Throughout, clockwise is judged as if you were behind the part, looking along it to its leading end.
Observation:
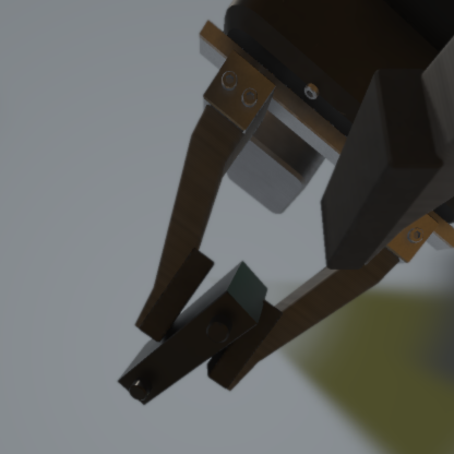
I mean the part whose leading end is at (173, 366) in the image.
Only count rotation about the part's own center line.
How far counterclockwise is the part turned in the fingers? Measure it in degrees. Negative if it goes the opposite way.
11.9
